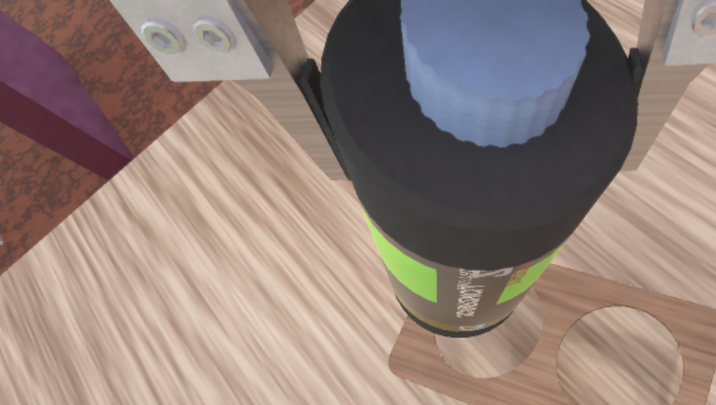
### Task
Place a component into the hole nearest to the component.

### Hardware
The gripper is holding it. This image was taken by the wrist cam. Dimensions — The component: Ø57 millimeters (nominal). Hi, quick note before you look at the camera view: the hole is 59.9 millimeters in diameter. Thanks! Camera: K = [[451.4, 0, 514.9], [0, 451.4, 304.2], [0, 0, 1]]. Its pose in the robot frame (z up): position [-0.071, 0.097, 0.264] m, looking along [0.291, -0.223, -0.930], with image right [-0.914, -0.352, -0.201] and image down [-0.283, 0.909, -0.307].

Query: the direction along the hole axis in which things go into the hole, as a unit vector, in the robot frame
[0.00, 0.00, -1.00]
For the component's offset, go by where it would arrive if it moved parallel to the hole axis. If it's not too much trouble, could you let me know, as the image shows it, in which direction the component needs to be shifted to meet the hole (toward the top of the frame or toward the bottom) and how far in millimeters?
Toward the bottom of the frame, 7.6 mm
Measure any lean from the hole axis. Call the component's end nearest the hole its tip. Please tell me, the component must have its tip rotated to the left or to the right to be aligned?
To the right.
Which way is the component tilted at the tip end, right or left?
Left
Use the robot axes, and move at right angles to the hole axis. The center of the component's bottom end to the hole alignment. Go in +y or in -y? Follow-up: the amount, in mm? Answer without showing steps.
+y, 7.4 mm
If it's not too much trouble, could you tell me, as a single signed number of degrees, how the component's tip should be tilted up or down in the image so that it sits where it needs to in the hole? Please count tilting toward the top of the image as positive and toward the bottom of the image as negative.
-5°
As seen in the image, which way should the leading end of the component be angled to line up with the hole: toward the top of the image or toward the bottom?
bottom
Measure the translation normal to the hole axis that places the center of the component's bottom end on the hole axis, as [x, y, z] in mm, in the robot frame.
[-2.0, 7.4, 0.0]
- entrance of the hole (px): (486, 321)
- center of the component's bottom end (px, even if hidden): (459, 273)
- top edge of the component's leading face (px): (461, 216)
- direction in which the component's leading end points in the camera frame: [-0.16, 0.22, 0.96]
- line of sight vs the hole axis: 22 degrees
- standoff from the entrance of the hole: 48.4 mm
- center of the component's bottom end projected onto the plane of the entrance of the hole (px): (488, 307)
